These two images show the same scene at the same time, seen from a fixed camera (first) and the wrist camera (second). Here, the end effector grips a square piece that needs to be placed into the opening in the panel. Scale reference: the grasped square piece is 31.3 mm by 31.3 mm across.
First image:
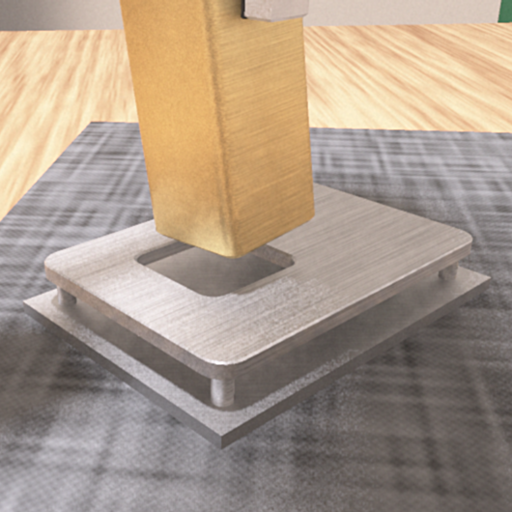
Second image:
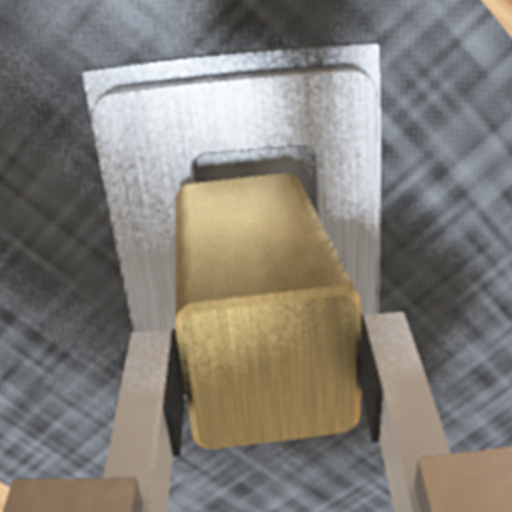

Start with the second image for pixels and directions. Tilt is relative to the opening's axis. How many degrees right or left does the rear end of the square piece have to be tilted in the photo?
4.5° left.

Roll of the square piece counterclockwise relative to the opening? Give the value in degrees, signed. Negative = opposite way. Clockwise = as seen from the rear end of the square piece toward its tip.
0.0

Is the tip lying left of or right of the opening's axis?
Left

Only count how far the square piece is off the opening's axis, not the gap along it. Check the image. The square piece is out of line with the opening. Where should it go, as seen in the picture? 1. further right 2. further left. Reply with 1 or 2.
1

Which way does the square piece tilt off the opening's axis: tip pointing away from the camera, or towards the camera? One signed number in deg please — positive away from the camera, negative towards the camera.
5.4

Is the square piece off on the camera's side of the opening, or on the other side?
the other side
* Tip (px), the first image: [235, 225]
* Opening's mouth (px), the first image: [215, 258]
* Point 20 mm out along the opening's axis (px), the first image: [215, 187]
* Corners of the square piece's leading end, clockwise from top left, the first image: [156, 233], [235, 197], [314, 218], [234, 260]
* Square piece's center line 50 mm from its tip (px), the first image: [212, 27]
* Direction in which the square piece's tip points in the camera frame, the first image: [0.13, 0.90, 0.43]
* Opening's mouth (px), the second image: [257, 207]
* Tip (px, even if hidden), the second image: [242, 235]
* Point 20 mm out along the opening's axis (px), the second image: [260, 243]
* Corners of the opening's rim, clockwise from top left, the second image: [189, 156], [315, 145], [320, 255], [204, 264]
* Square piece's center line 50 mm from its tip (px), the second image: [265, 336]
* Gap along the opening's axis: 10.0 mm
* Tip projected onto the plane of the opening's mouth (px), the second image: [241, 217]
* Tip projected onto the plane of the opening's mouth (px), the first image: [234, 261]
